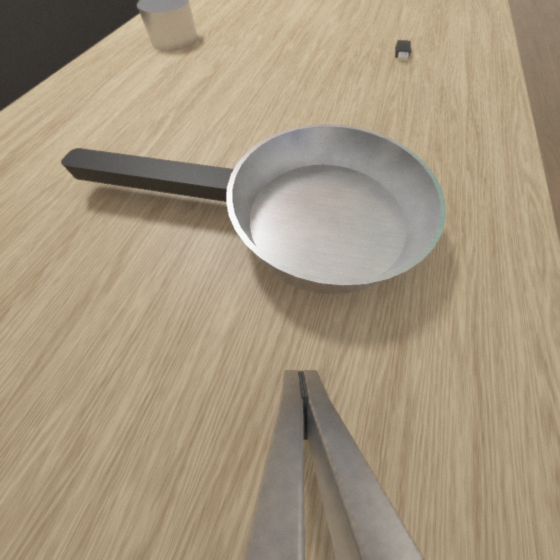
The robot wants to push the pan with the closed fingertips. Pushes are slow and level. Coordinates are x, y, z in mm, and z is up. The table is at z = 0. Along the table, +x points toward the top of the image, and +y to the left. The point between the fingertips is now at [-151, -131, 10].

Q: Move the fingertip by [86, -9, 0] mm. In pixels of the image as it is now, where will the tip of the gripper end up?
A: [308, 259]

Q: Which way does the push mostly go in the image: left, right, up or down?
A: up

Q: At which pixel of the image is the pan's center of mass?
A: [313, 209]

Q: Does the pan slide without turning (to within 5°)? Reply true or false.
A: true
